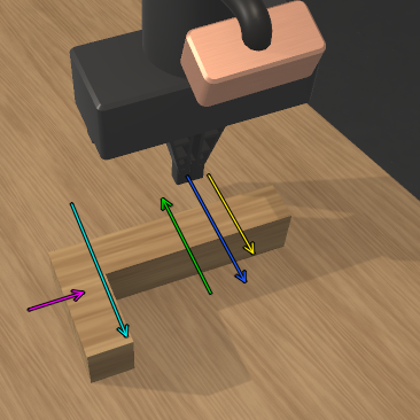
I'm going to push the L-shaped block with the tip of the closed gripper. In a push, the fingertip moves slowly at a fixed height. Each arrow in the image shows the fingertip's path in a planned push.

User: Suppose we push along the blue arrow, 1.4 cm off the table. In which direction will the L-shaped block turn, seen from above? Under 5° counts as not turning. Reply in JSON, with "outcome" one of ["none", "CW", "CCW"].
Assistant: {"outcome": "CW"}
